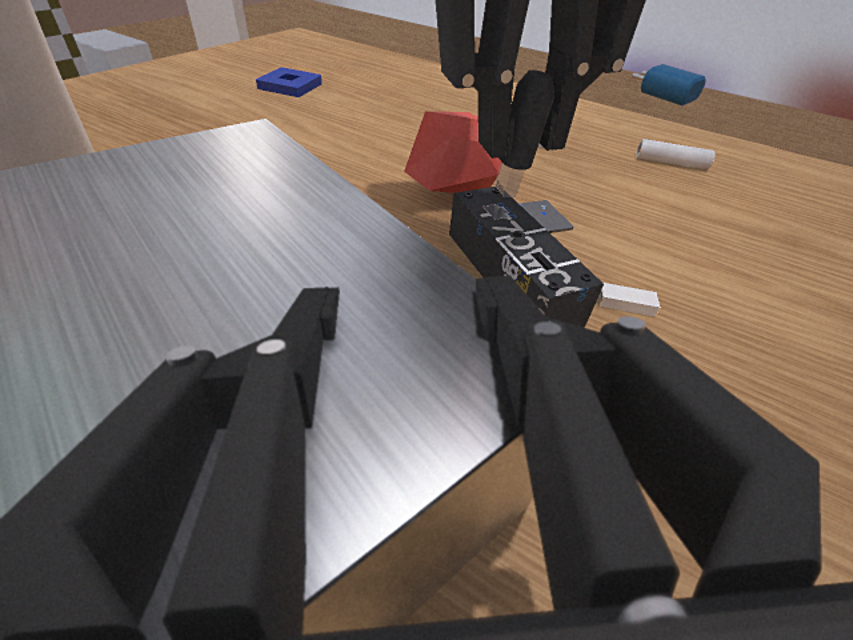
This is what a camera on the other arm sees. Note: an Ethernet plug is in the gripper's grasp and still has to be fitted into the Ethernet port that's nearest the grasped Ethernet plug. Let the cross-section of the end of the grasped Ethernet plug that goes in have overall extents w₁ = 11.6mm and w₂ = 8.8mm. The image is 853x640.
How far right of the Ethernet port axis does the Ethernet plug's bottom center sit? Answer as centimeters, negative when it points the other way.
0.3
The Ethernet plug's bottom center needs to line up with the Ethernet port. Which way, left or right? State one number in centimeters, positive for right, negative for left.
-0.3
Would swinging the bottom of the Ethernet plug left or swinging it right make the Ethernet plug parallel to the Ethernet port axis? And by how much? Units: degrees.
Right, 5.1°
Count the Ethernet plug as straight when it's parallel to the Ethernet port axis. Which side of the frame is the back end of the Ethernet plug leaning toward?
Right
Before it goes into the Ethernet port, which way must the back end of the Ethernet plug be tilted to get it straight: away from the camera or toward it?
The back end must be tilted 2.6° toward the camera.
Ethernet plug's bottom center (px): (504, 191)
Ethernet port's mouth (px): (495, 211)
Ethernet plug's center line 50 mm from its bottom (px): (538, 79)
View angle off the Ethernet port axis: 60.1°
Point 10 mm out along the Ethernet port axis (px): (498, 193)
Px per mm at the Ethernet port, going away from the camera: 1.0
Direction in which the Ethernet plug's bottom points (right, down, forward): [-0.17, 0.73, 0.67]
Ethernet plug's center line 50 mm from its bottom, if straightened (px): (527, 78)
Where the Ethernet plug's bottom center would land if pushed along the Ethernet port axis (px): (500, 212)
